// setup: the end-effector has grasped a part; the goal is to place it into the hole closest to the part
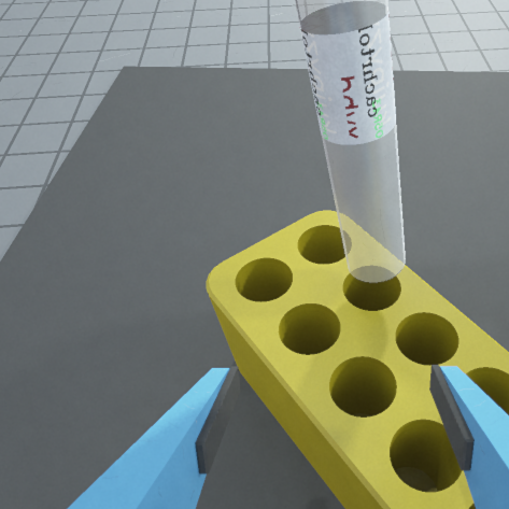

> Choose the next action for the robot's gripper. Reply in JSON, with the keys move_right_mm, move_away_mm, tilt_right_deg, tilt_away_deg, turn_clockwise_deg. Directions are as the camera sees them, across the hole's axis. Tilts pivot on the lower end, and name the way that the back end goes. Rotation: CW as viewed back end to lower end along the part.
{"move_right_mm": -1.1, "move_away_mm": -3.2, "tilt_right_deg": 9, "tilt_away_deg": -5, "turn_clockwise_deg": 0}
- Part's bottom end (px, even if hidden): (376, 263)
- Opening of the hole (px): (371, 287)
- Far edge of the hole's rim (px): (373, 265)
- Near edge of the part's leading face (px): (375, 282)
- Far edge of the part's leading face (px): (377, 246)
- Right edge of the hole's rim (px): (401, 289)
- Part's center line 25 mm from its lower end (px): (369, 207)
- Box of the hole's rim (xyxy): [342, 265, 401, 311]
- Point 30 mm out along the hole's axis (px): (375, 229)
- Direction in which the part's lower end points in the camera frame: [0.15, 0.64, 0.75]
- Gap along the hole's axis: 10 mm
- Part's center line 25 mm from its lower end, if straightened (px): (380, 211)
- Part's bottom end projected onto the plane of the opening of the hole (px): (375, 281)
